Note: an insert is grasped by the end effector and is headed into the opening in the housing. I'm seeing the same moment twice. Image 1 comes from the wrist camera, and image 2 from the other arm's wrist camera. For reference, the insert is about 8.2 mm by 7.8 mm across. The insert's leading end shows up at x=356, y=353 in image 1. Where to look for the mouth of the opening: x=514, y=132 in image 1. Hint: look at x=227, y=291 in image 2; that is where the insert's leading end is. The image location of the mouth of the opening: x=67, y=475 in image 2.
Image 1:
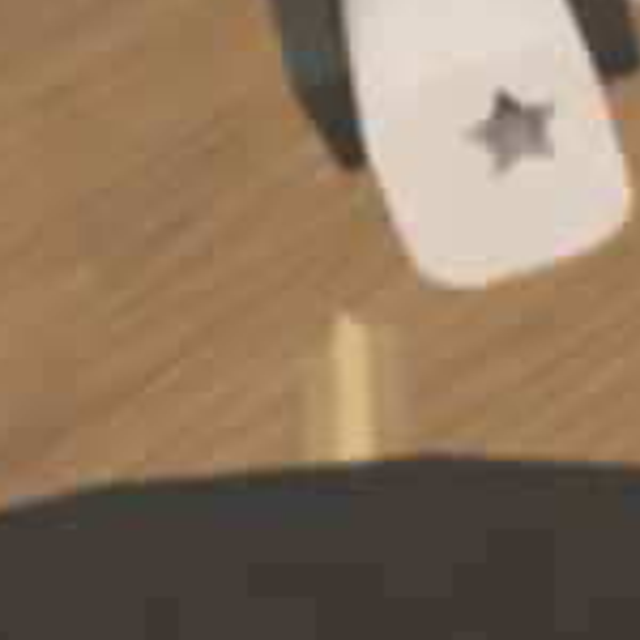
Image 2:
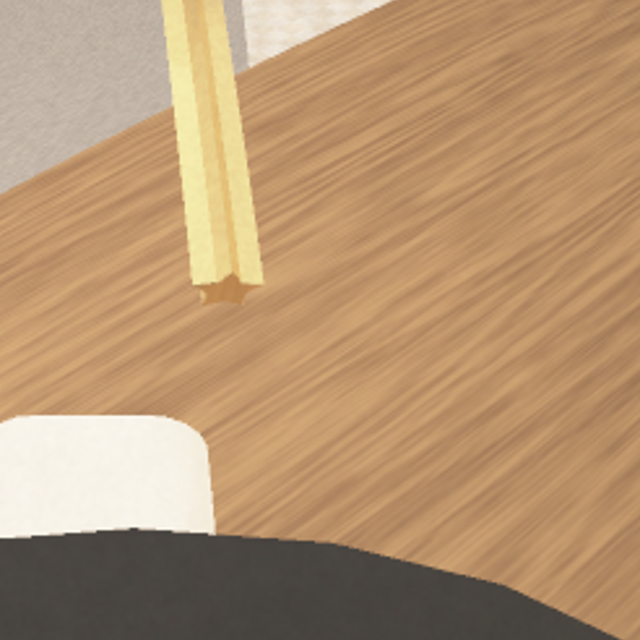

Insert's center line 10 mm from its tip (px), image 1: x=358, y=397
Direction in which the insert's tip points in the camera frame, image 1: [-0.01, -0.30, 0.95]
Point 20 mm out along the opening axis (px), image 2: x=67, y=333
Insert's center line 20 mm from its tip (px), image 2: x=210, y=151
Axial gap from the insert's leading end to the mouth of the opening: 26.1 mm
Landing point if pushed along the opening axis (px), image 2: x=250, y=470
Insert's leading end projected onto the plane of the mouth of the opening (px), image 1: x=332, y=187
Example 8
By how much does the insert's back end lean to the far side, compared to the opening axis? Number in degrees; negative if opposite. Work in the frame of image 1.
-17
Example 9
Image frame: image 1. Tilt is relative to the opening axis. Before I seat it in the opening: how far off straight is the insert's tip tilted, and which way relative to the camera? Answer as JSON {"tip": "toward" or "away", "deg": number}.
{"tip": "away", "deg": 17}
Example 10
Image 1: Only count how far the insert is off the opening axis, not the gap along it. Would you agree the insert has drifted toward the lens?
No
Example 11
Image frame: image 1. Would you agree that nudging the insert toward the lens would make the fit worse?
No
